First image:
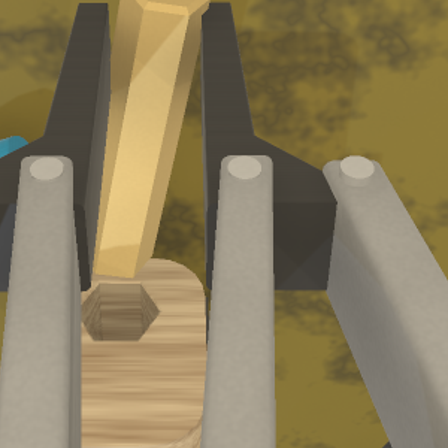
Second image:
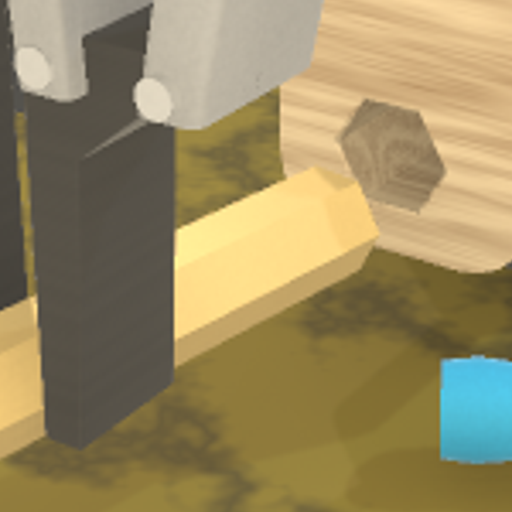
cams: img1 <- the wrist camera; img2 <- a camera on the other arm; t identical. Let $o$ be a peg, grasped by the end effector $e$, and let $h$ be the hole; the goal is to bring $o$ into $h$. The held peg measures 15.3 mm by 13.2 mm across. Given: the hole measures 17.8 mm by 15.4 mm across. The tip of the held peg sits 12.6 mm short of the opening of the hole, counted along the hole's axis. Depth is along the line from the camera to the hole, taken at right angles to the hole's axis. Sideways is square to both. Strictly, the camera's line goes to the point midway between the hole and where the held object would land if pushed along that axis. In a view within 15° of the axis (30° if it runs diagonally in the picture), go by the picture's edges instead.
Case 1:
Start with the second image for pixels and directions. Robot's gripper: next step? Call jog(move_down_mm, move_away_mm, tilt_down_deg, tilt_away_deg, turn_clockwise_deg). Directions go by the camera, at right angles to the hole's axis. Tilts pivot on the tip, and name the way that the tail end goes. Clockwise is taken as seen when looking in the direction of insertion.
jog(-2.9, -2.0, 7, -7, 1)
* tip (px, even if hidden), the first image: (114, 255)
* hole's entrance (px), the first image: (118, 309)
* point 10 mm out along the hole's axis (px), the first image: (116, 276)
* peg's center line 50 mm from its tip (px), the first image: (153, 60)
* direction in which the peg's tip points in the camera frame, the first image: [-0.18, 0.82, 0.54]
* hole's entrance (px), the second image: (389, 157)
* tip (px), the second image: (342, 215)
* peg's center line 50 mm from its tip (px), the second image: (52, 358)
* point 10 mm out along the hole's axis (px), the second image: (350, 183)
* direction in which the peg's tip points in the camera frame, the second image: [0.63, -0.31, 0.71]
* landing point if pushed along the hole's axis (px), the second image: (392, 180)
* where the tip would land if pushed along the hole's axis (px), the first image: (116, 296)
